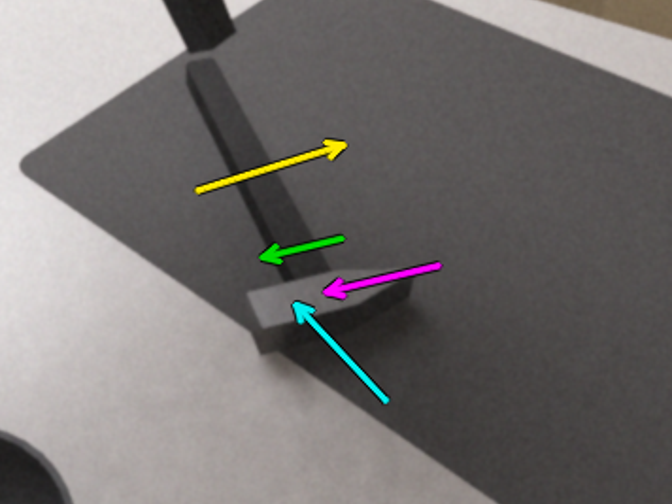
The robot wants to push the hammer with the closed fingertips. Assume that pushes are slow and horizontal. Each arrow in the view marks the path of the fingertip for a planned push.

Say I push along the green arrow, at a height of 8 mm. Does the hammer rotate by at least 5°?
Yes.
